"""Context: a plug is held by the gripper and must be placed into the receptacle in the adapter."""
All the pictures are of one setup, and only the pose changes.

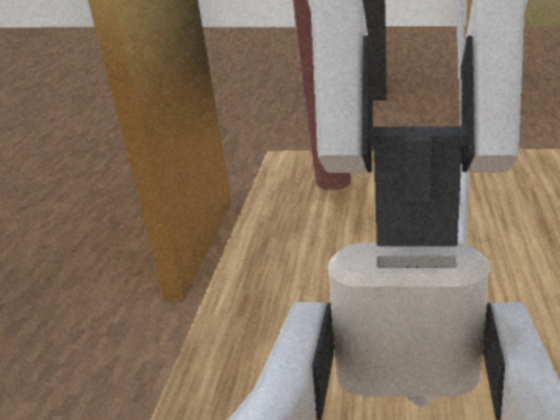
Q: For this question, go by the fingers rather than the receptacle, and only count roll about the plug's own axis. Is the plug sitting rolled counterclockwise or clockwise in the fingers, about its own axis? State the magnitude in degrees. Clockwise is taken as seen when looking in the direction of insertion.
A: 0.0°
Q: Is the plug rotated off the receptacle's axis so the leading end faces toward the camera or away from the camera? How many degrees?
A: 0.0°
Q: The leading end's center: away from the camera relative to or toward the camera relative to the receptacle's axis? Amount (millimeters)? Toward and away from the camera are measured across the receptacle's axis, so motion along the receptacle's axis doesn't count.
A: 0 mm
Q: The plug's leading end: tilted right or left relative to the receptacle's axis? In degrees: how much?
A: 0.0°
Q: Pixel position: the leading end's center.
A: (416, 241)

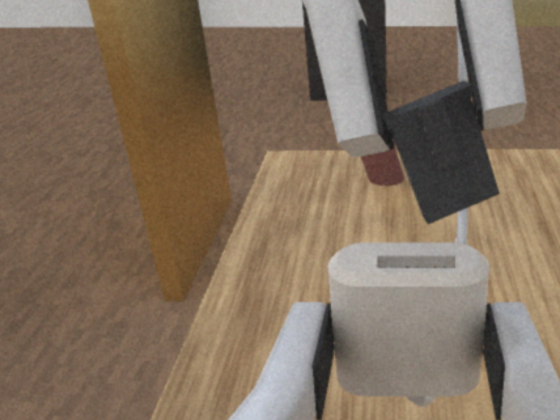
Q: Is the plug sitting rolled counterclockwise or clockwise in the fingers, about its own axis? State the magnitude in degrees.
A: Counterclockwise, 14.5°
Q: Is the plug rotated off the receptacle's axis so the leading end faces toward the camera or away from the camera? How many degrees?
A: Toward, 0.5°
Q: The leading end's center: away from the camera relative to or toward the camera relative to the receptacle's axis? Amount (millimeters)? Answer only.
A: Away, 7 mm
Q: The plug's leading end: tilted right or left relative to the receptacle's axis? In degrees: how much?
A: Right, 19.0°
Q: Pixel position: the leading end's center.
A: (461, 206)

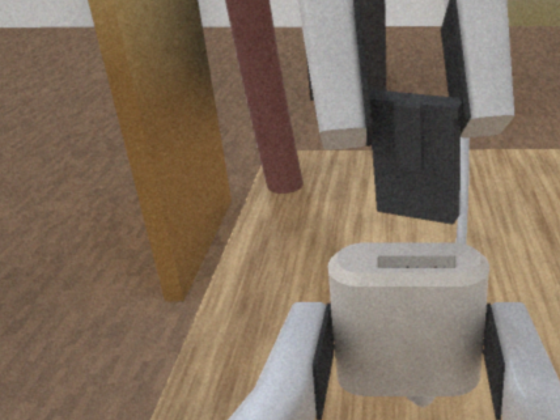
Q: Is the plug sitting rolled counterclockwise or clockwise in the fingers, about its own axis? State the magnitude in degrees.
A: Clockwise, 28.7°
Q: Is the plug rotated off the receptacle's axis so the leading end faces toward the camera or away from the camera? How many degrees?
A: Away, 1.7°
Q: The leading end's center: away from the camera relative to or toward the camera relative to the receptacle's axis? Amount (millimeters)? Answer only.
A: 0 mm
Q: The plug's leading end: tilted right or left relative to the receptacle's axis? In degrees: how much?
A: Right, 2.1°
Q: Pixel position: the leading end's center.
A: (417, 213)

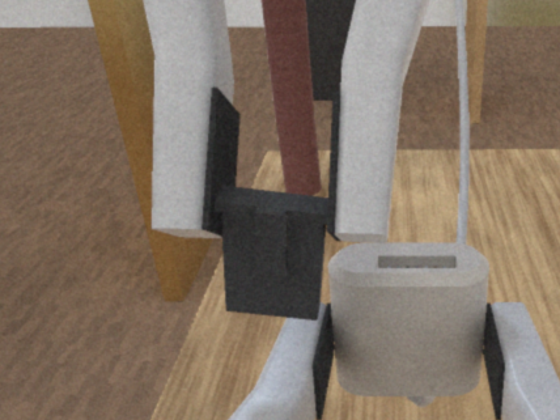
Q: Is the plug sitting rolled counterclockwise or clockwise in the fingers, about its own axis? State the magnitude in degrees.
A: Clockwise, 0.2°
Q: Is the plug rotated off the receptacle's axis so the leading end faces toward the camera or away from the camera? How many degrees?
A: Away, 6.7°
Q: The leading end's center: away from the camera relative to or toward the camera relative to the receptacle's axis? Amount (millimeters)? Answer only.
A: Toward, 15 mm
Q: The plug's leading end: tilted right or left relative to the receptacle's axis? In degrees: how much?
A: Left, 7.3°
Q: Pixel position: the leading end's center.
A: (273, 308)

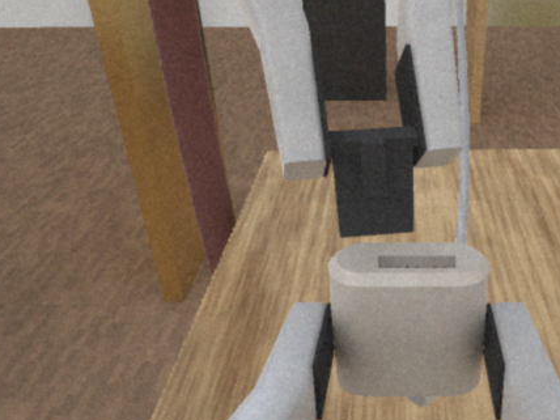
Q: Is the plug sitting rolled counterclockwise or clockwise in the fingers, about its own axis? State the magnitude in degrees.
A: Clockwise, 7.1°
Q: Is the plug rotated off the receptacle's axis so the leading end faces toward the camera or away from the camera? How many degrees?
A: Away, 6.6°
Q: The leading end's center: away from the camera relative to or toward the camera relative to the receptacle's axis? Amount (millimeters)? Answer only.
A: Away, 11 mm
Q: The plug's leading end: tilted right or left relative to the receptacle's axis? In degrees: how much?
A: Right, 0.7°
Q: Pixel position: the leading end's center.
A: (376, 230)

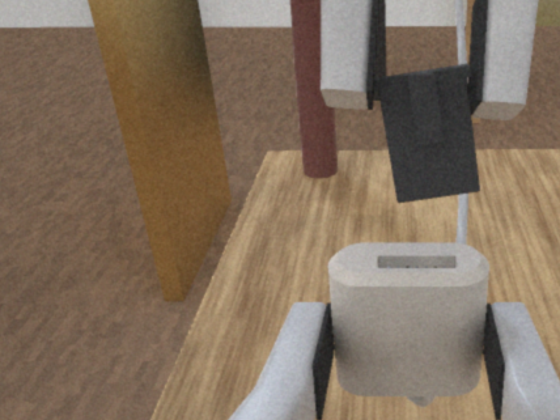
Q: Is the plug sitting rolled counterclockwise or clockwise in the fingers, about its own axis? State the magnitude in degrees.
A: Clockwise, 1.9°
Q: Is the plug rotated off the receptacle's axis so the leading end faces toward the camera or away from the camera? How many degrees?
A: Toward, 10.2°
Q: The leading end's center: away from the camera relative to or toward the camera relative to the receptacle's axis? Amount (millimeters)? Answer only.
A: Away, 1 mm
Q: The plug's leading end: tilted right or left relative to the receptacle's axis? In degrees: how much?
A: Right, 9.2°
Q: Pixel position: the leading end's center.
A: (438, 194)
